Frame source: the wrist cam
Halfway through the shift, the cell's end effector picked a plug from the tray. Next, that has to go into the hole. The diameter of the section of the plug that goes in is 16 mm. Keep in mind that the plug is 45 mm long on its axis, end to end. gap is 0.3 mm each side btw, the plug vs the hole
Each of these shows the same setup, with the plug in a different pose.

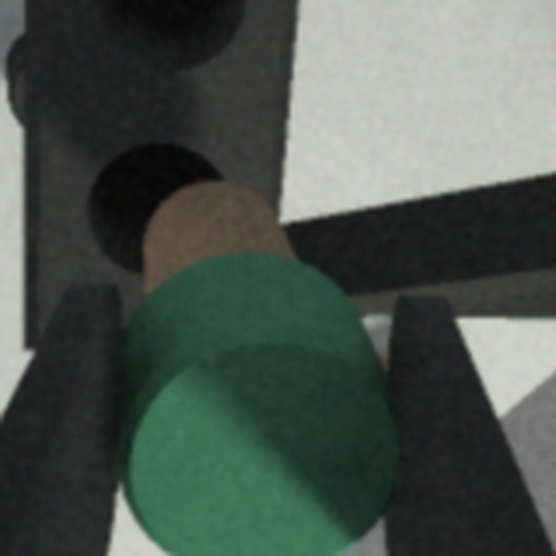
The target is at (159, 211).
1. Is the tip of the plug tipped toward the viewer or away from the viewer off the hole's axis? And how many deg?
3° away
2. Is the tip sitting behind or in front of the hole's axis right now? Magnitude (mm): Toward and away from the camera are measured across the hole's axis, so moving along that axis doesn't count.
0.8 mm behind
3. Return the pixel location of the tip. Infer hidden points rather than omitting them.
(214, 247)
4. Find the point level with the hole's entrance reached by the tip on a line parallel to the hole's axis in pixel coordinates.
(206, 209)

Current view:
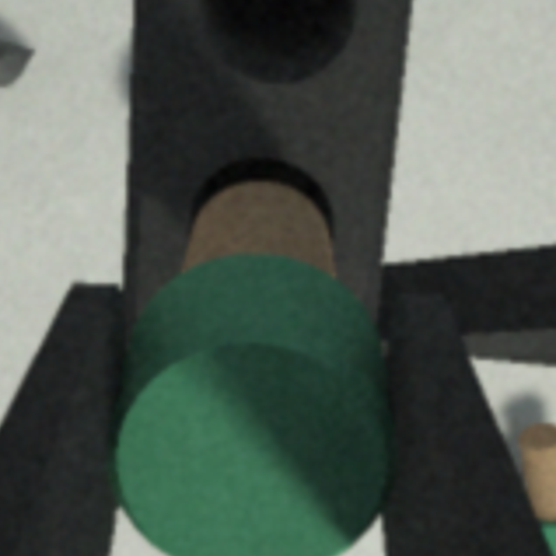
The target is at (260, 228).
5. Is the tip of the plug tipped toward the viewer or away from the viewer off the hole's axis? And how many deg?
0°
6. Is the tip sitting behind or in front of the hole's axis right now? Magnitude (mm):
0.0 mm
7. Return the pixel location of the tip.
(260, 247)
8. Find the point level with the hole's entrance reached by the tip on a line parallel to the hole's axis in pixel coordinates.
(260, 227)

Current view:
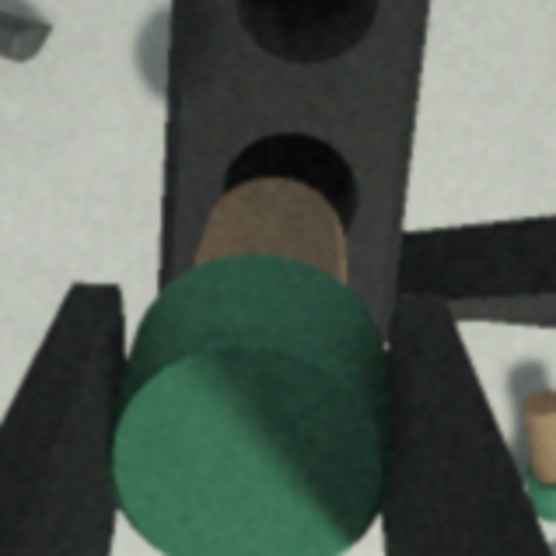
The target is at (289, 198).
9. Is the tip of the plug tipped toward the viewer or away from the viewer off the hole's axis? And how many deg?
0°
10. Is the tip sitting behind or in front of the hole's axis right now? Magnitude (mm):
1.3 mm in front
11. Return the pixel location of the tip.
(273, 244)
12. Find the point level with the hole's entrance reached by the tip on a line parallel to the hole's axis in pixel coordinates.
(274, 188)

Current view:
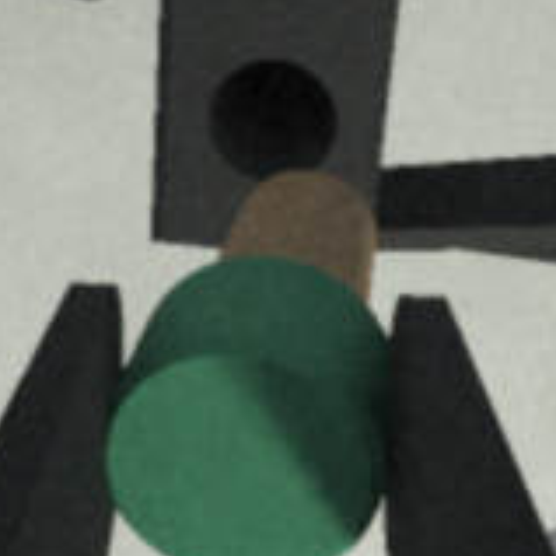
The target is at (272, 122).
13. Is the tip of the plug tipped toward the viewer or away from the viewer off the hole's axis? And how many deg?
1° toward
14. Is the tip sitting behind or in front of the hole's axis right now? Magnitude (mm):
1.0 mm behind
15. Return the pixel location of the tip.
(306, 236)
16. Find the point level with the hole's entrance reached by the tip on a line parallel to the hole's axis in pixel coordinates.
(323, 142)

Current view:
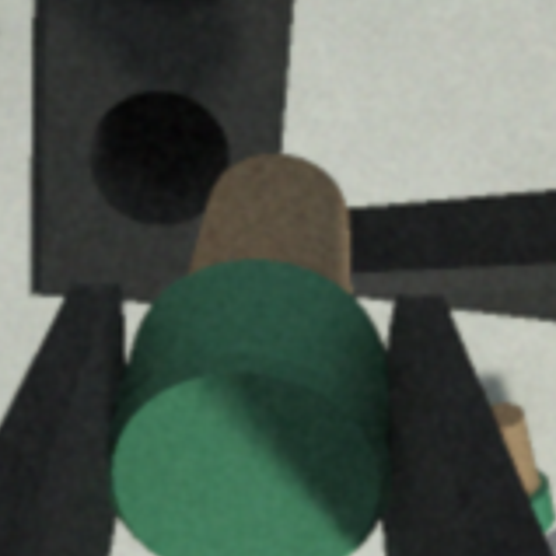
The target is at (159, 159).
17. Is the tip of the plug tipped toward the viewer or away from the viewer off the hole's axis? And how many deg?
8° toward
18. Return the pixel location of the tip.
(277, 217)
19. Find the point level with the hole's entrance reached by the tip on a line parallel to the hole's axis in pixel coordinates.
(277, 173)

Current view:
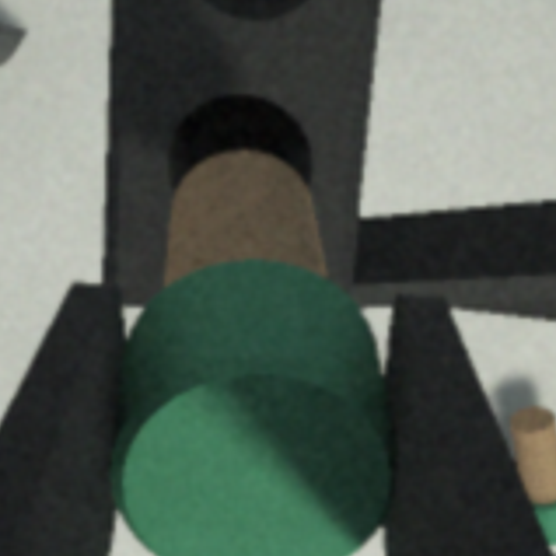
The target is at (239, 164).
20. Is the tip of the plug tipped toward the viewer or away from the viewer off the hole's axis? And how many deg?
8° toward
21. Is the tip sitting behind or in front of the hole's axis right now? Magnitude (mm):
2.1 mm behind
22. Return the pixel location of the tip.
(242, 215)
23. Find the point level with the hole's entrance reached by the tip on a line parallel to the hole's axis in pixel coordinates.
(244, 183)

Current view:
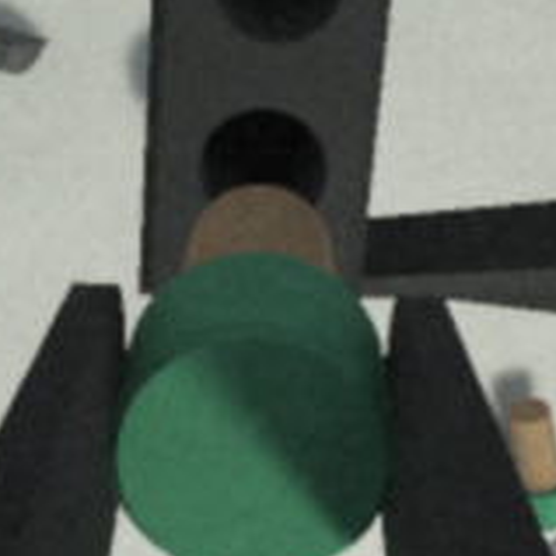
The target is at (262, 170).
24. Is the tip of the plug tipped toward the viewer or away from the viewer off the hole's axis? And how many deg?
0°
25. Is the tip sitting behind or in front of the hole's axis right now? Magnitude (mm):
0.0 mm
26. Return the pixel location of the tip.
(259, 251)
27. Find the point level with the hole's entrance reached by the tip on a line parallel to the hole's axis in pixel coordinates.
(262, 170)

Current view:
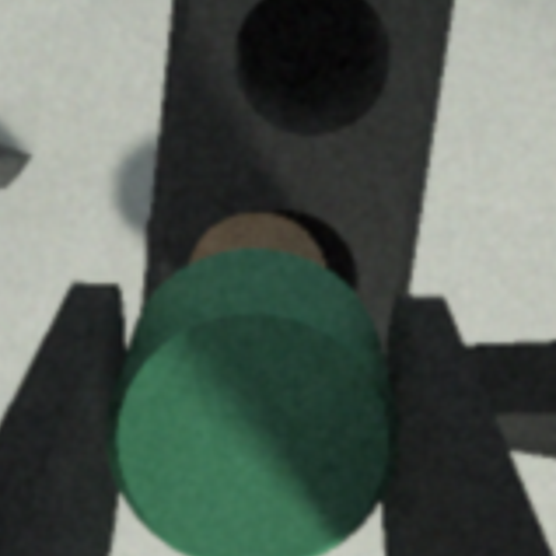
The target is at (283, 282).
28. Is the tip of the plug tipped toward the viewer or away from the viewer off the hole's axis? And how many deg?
0°
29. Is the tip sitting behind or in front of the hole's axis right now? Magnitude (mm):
1.0 mm in front
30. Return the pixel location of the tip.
(256, 280)
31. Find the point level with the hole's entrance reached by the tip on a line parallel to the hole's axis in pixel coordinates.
(256, 274)
